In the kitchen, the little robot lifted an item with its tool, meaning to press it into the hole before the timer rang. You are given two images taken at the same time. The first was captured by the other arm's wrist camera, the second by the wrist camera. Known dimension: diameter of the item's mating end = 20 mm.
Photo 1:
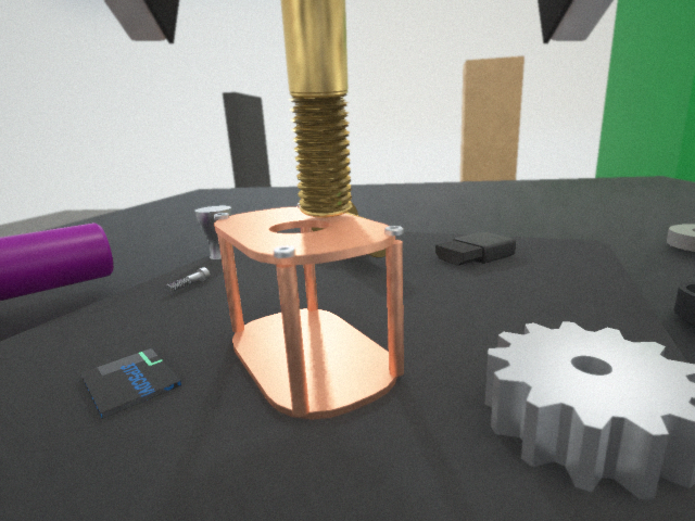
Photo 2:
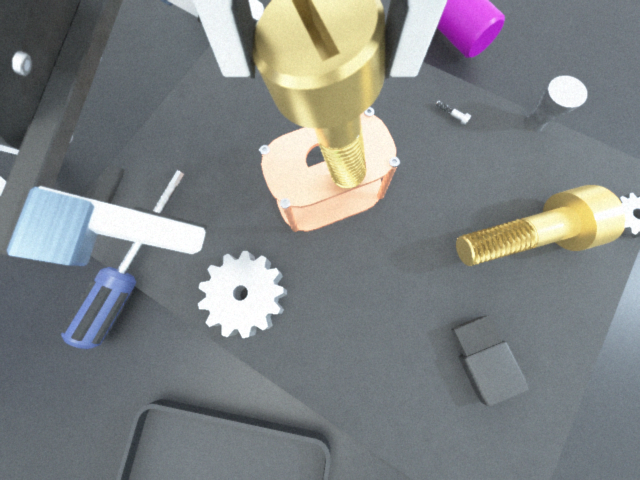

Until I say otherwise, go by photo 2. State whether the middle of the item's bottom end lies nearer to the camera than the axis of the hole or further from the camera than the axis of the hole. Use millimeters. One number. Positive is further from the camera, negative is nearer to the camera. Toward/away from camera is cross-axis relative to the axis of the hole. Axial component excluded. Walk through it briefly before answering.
Photo 2: lower end at [348, 172], hole at [323, 158]
Photo 1: lower end at [325, 208], hole at [299, 226]
Let g be the gap along the axis, d the offset away from photo 2's camera, and s the offset to the right in photo 2
s ≈ 14.2 mm
In photo 2 it looks -8.2 mm out along the axis: 0.49 g + 0.87 d - 0.07 s = -8.2
In photo 1 it looks 5.7 mm out along the axis: 0.98 g + 0.21 s = 5.7
Solving: g = 2.8 mm, d = -9.8 mm
=> -9.8
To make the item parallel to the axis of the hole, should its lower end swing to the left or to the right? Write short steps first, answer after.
Lower end at [348, 172]
50 mm back along its center line: [334, 113]
If it were straight, that would be at [356, 112]
The difference has a component of 21.1 px to the left
At about 2.58 px/mm, that's 21.1 / 2.58 = 8.2 mm
Its tail end leans asin(8.2 / 50) = 9° that way, so its lower end points to the right
=> left
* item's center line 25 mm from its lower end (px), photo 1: [321, 139]
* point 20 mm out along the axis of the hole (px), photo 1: [294, 165]
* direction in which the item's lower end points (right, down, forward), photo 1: [0.02, 0.89, 0.45]
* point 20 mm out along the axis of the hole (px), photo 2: [322, 138]
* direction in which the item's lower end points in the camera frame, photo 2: [0.20, 0.25, 0.95]
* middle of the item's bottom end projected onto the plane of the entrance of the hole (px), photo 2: [348, 174]
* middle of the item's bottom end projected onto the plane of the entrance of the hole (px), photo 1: [326, 216]
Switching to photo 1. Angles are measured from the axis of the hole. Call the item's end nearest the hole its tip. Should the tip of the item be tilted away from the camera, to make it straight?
No
